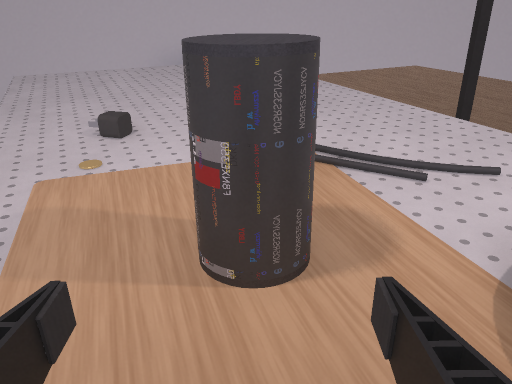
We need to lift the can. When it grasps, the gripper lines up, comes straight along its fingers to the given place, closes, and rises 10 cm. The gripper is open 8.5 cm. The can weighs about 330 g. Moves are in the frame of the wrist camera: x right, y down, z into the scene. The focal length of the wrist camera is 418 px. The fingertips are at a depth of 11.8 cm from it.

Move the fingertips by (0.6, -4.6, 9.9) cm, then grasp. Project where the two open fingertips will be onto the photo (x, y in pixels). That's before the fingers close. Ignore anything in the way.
(167, 164) and (330, 162)

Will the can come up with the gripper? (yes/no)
yes
